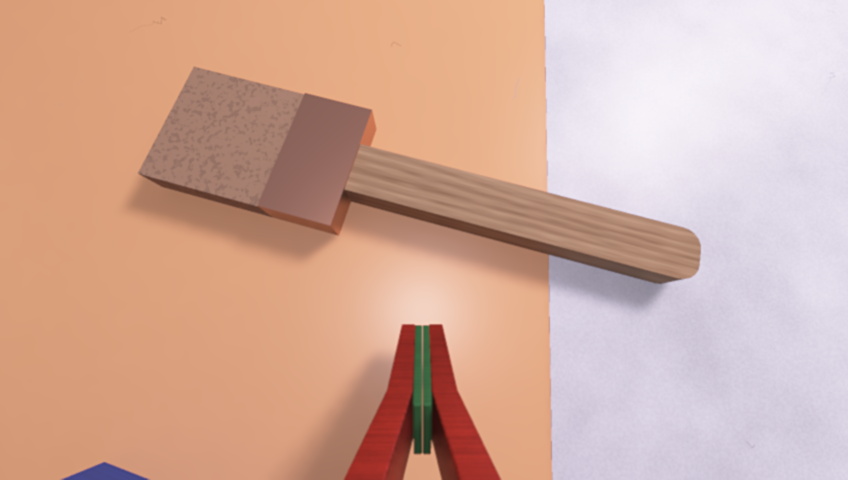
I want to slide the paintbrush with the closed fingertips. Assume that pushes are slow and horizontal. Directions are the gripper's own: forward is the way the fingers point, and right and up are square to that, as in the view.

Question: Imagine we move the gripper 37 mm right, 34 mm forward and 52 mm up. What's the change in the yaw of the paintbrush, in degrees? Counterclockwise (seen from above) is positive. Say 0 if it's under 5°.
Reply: 19

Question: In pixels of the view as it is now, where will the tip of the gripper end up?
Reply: (523, 167)

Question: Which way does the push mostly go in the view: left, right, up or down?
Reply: up

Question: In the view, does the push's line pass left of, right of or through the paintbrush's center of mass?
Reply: Right of it

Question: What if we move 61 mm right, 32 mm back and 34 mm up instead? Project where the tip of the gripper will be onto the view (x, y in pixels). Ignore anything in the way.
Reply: (718, 295)

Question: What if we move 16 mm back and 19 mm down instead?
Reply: (422, 431)
